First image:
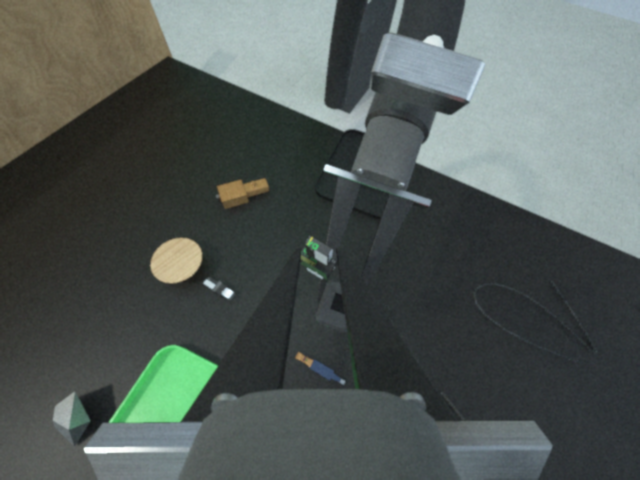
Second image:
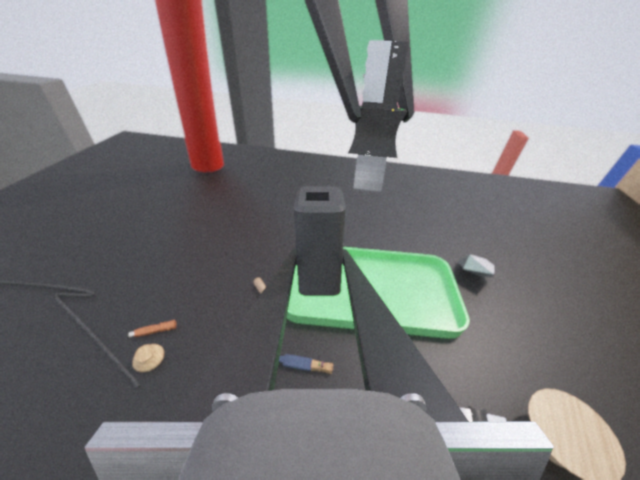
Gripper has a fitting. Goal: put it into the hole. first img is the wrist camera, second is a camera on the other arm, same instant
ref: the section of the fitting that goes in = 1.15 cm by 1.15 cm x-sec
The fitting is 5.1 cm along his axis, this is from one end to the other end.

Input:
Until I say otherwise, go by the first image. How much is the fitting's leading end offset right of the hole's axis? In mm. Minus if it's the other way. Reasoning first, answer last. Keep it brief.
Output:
Tip at [319, 267], hole at [341, 303]
Gap along the axis ≈ 11.2 mm
Pushed straight in, it lands at [318, 270]
Its miss has a component of 21.9 px left
Scale that way ≈ 1.42 px/mm
Offset = 21.9 / 1.42 = 15.4 mm
So: -15.4

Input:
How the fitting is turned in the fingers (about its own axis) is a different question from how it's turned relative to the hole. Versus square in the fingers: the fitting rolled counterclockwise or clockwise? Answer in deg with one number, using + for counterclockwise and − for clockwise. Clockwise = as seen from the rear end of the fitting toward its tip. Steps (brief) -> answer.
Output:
Across its tip, its midline runs from [312, 263] to [326, 271]
Square in the fingers, that would run from [311, 267] to [327, 267]
So it's rolled about 32° clockwise
So: -32

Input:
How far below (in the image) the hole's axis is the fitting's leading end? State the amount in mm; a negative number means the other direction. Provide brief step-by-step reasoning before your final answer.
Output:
Tip at [319, 267], hole at [341, 303]
Gap along the axis ≈ 11.2 mm
Pushed straight in, it lands at [318, 270]
Its miss has a component of 33.1 px up in the image
Scale that way ≈ 1.44 px/mm
Offset = 33.1 / 1.44 = 23.0 mm
So: -23.0

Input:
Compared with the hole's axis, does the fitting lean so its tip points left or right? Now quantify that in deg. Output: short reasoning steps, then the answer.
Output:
Tip at [319, 267]
50 mm back along its center line: [318, 247]
If it were straight, that would be at [323, 248]
The difference has a component of 4.9 px left
At about 2.01 px/mm, that's 4.9 / 2.01 = 2.4 mm
Its rear end leans asin(2.4 / 50) = 3° that way, so its tip points right
So: 3 degrees right

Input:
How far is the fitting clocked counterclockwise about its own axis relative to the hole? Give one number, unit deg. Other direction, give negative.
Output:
-12

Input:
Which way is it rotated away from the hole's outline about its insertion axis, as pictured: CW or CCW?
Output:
CW
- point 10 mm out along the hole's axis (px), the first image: [342, 302]
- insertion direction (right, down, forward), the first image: [-0.04, 0.28, 0.96]
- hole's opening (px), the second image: [317, 196]
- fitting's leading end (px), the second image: [367, 186]
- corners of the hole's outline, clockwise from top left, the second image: [306, 192], [328, 192], [329, 201], [304, 201]
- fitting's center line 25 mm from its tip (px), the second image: [376, 124]
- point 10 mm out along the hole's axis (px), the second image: [317, 177]
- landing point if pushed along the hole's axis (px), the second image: [365, 209]
